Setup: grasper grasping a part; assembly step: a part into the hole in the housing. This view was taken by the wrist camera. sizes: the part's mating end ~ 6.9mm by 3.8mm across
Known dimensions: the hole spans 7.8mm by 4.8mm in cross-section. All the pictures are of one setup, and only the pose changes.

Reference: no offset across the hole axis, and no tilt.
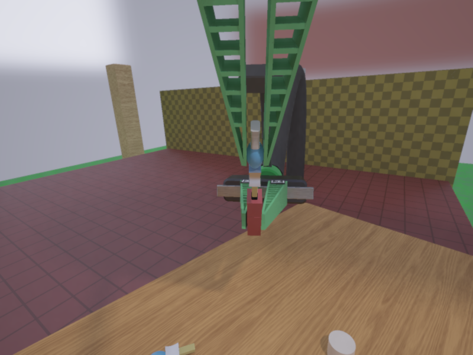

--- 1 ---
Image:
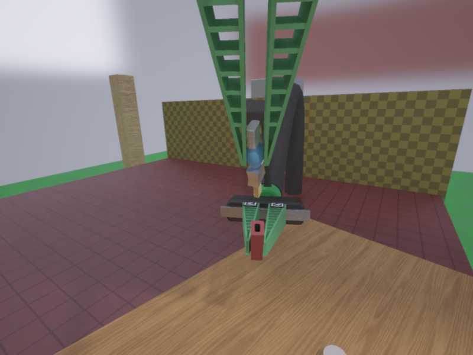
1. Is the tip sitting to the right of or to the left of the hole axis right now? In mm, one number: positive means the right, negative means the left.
-1
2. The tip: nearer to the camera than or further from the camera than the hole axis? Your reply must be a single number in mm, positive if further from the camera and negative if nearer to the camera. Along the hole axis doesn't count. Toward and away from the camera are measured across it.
1

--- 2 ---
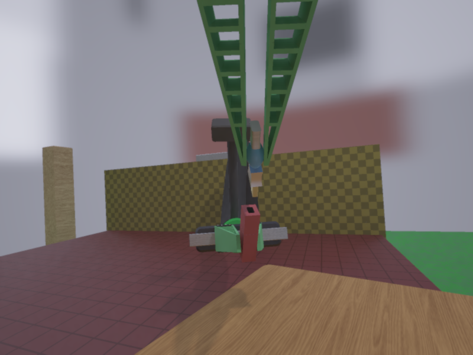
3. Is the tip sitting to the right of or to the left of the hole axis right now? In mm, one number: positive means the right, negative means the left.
2
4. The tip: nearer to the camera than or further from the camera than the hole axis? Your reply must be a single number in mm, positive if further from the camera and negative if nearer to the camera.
3

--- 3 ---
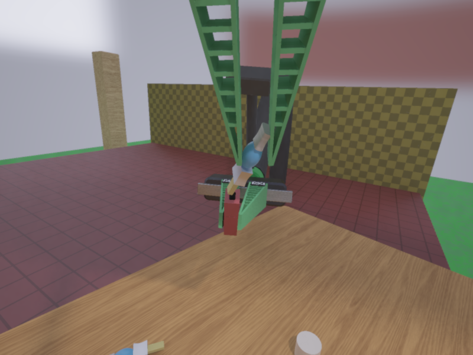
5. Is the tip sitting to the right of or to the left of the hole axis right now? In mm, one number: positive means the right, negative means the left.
-2
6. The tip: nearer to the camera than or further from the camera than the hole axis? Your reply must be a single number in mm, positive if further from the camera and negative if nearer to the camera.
-1

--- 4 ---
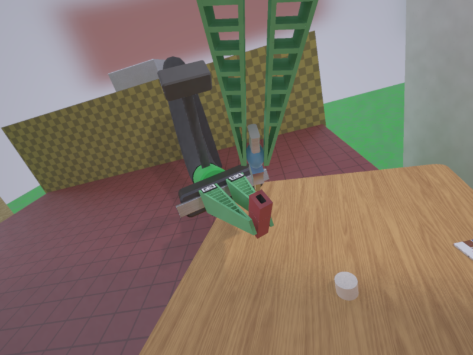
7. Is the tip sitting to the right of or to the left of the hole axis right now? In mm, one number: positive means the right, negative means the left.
-3
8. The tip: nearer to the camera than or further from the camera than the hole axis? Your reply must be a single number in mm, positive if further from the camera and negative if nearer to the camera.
10

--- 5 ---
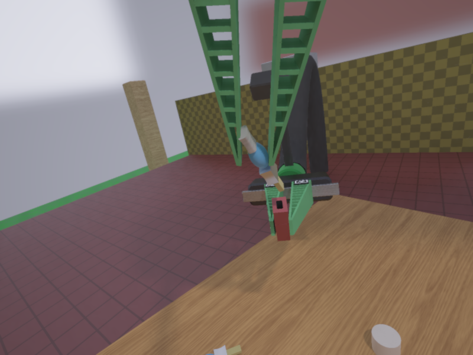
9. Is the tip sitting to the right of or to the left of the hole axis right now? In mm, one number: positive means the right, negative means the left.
3
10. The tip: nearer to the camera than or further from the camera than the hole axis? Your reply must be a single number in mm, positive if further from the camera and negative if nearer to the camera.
2
